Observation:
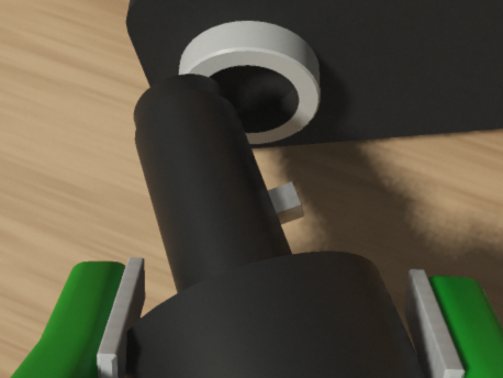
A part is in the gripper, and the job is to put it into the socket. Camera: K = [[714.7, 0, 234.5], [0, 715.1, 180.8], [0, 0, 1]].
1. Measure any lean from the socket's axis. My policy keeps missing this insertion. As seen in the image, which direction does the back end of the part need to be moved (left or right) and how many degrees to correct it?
Left, 19.6 degrees
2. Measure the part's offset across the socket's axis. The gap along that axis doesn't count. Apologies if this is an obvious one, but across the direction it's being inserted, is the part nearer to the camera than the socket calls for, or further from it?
nearer
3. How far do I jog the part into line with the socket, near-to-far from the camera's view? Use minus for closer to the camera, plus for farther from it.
+3.2 mm
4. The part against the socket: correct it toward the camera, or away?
away
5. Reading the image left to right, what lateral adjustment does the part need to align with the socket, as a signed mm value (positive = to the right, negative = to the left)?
+11.5 mm
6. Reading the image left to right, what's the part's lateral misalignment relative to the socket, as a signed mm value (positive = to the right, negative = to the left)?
-11.5 mm
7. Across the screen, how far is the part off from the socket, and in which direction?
11.5 mm to the left
